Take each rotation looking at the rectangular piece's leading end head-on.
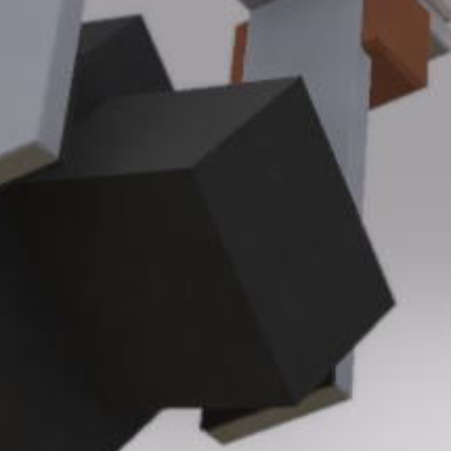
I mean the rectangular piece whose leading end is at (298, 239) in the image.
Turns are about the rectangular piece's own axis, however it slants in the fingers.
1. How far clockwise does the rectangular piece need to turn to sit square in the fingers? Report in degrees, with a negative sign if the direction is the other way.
-28
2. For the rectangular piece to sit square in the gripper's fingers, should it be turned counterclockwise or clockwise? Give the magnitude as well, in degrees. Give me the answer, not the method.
28 degrees counterclockwise
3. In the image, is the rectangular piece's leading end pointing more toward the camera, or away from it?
Toward
